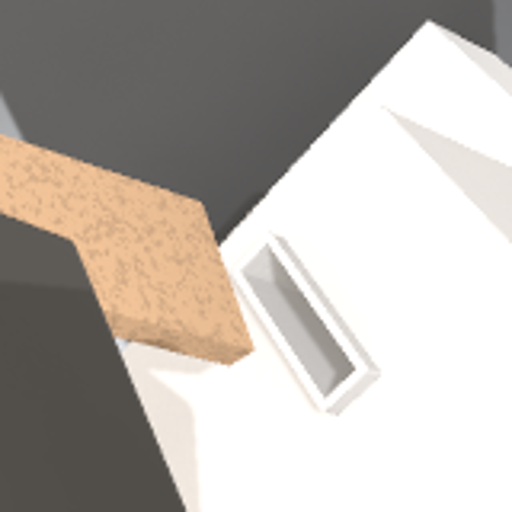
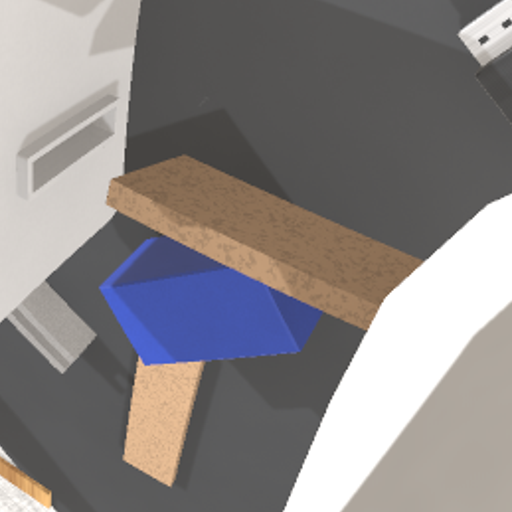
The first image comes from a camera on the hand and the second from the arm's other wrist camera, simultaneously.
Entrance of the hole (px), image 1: [294, 317]
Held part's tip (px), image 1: [215, 281]
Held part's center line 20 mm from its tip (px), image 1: [101, 247]
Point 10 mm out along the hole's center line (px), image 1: [240, 298]
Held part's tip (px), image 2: [146, 177]
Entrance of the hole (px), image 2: [76, 146]
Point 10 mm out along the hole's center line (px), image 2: [122, 167]
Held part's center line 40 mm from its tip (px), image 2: [363, 278]
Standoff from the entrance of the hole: 14.3 mm
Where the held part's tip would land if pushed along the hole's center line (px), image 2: [79, 147]
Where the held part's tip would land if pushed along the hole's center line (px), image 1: [293, 309]
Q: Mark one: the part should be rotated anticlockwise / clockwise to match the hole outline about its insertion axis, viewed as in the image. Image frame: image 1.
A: anticlockwise
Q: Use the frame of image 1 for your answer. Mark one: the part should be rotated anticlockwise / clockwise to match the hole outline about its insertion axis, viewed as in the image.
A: anticlockwise
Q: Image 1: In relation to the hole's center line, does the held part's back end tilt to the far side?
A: No
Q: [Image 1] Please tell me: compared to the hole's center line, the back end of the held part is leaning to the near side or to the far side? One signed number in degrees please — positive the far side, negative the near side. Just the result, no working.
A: -3
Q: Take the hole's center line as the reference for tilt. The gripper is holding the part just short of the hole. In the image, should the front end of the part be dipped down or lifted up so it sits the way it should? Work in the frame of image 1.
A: down
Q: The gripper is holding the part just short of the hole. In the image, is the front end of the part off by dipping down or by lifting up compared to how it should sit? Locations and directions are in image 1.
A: up
